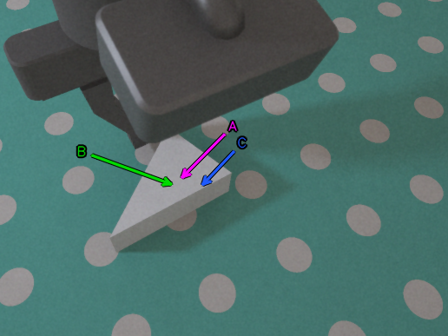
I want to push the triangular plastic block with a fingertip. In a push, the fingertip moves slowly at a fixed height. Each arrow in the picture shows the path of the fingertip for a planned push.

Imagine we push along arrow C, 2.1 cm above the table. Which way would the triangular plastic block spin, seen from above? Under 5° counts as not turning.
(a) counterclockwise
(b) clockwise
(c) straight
b
